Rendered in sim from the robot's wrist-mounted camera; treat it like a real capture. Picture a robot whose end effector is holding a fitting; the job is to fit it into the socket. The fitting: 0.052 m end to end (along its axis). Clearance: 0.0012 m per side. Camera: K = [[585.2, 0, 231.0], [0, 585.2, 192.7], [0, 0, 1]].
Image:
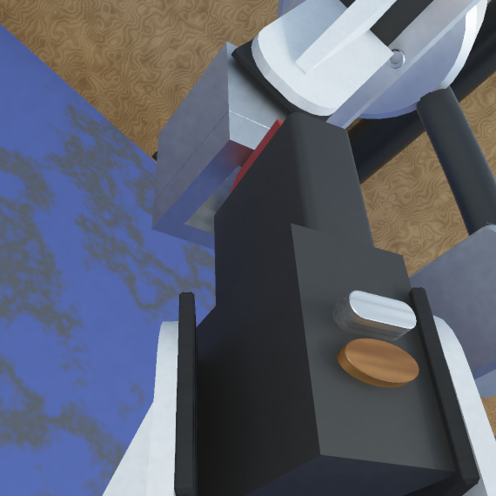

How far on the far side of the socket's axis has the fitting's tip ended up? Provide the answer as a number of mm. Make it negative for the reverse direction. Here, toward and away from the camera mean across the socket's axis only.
-13.5
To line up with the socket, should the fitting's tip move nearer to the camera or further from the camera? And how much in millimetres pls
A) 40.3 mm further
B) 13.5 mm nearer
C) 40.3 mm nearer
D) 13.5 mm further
D
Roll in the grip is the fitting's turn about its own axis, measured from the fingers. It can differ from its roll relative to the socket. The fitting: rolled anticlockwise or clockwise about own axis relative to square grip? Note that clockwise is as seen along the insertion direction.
clockwise
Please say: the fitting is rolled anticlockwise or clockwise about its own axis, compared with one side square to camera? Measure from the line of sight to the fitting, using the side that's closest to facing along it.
clockwise
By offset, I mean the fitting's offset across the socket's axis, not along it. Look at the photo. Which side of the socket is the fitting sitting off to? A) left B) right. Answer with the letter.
B
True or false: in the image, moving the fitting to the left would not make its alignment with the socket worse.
True
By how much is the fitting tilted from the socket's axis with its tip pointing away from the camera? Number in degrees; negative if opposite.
1
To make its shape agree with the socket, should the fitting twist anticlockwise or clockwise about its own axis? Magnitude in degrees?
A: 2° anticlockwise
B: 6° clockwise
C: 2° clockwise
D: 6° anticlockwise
B
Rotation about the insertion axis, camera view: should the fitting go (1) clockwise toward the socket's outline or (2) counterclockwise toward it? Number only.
1
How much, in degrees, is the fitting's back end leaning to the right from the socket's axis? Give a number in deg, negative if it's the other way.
1
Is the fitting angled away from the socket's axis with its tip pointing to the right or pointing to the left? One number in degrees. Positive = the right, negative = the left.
-1
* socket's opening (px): x=233, y=205
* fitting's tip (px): x=272, y=153
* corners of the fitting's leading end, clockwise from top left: x=277, y=119, x=311, y=131, x=269, y=183, x=237, y=173
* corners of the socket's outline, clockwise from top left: x=238, y=165, x=286, y=185, x=229, y=239, x=184, y=224
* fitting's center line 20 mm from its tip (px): x=284, y=254
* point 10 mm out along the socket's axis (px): x=234, y=251
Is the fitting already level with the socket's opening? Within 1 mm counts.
yes
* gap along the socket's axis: 0.3 mm
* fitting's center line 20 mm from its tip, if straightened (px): x=282, y=255
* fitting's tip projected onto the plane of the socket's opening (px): x=272, y=151
